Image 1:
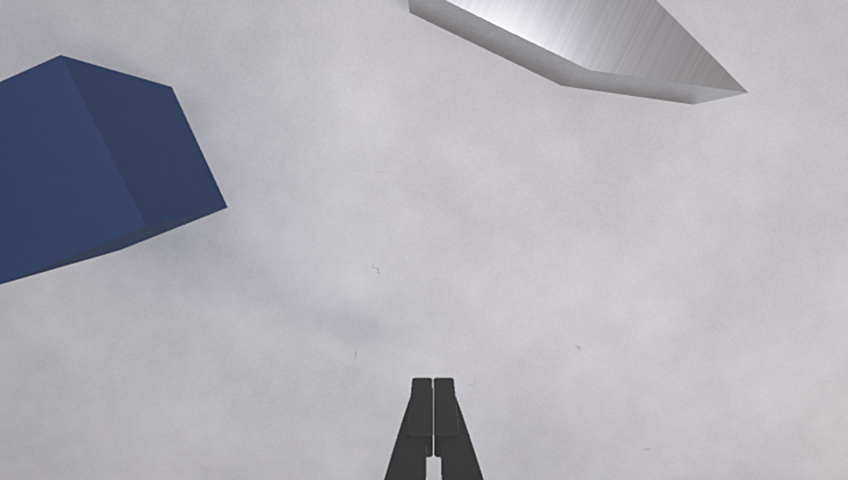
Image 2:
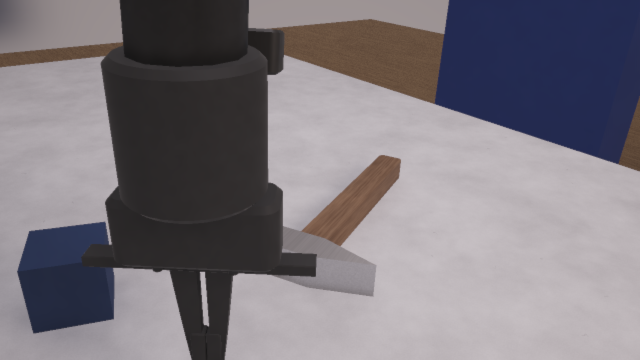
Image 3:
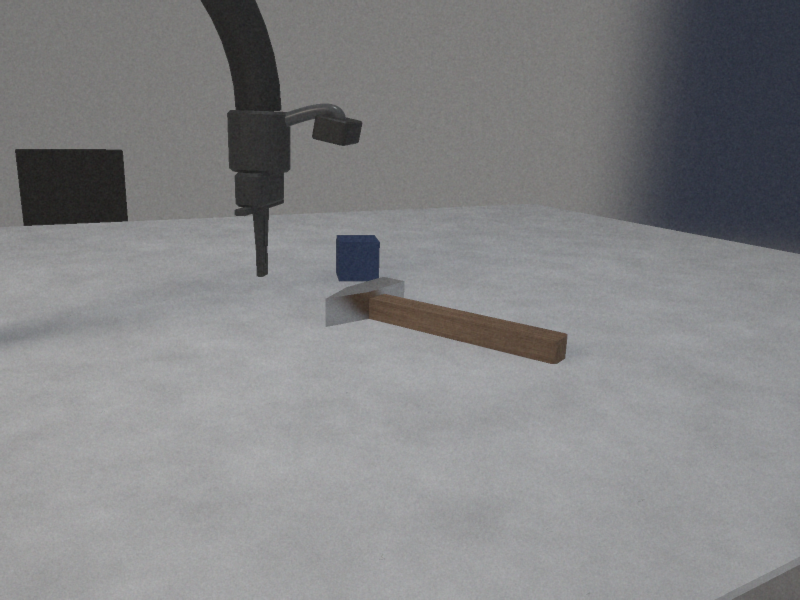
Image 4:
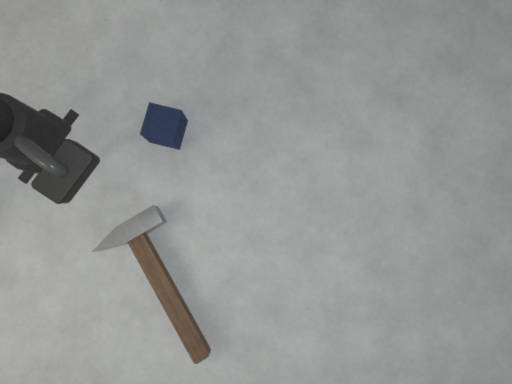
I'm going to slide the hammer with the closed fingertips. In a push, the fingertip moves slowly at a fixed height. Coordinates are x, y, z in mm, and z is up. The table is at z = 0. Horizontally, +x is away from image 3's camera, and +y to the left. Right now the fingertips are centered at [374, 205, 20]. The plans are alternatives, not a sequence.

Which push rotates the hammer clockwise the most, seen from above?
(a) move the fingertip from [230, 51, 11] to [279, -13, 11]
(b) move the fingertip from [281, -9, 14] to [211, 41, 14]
(b)
